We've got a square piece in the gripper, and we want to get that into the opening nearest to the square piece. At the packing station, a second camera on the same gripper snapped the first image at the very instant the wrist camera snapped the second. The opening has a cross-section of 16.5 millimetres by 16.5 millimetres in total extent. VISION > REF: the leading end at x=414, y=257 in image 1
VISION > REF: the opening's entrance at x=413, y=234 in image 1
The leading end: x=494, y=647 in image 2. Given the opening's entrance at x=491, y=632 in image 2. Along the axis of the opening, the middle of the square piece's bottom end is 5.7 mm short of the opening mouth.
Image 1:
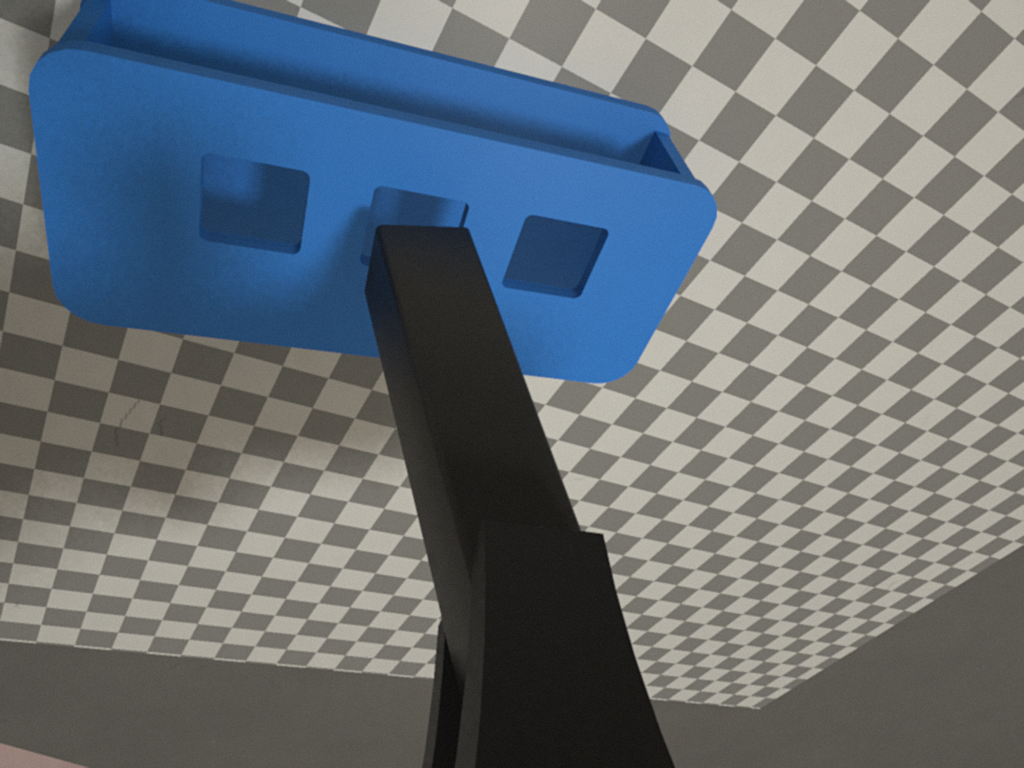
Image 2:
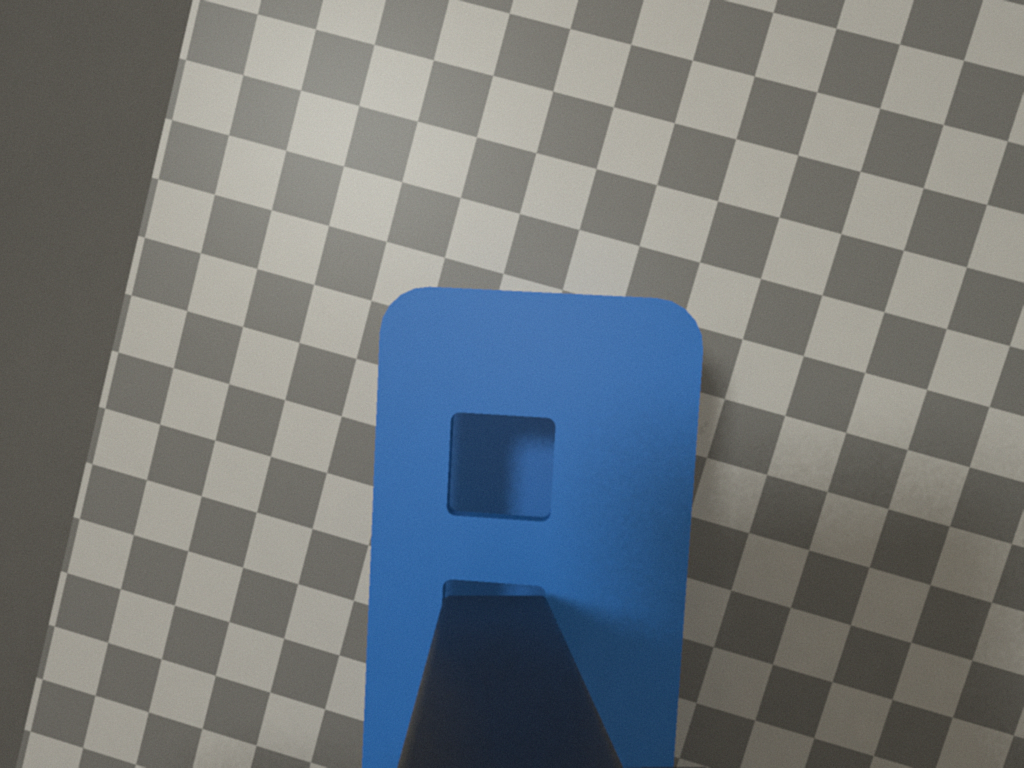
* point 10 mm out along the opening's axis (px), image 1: x=417, y=268
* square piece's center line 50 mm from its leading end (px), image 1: x=491, y=512
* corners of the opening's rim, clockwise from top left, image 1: x=375, y=184, x=470, y=202, x=447, y=278, x=358, y=264
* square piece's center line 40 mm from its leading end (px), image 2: x=501, y=749
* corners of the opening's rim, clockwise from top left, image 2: x=443, y=578, x=546, y=586, x=540, y=687, x=438, y=678
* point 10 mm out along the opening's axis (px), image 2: x=485, y=660
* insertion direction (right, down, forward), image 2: [0.07, -0.07, 1.00]
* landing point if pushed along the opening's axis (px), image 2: x=498, y=633
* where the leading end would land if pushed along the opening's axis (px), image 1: x=412, y=239
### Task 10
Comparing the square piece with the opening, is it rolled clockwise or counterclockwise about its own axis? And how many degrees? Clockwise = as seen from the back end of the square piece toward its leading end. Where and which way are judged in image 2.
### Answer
counterclockwise, 3 degrees
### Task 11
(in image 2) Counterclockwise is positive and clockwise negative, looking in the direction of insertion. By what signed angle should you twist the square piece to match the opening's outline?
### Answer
-3°
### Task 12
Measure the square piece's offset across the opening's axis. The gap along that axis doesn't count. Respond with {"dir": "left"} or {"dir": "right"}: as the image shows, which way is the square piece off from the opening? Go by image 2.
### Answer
{"dir": "right"}
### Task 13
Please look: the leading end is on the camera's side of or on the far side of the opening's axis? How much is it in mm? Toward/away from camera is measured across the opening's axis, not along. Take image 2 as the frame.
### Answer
camera's side, 0.2 mm
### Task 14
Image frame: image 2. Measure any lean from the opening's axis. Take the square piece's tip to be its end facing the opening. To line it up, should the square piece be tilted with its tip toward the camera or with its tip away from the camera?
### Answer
Tilt it 11° with its tip toward the camera.
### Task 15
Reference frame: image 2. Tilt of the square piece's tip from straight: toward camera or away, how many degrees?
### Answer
Away, 11°
